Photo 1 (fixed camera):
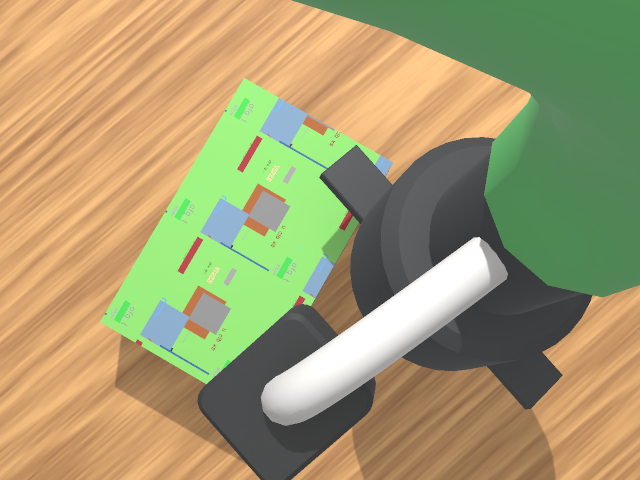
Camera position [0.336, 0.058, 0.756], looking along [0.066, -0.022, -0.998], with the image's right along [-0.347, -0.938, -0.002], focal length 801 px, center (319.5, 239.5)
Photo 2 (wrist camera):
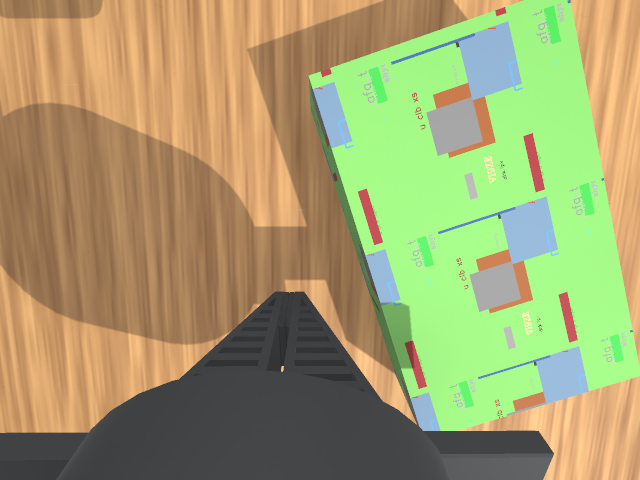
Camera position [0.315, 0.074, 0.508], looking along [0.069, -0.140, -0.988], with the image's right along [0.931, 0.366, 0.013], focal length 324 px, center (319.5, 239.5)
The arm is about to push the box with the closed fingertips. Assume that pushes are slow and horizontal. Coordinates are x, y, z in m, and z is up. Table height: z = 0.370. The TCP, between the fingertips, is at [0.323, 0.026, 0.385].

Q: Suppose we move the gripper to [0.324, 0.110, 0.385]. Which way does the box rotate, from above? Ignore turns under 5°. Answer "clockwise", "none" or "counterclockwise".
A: clockwise
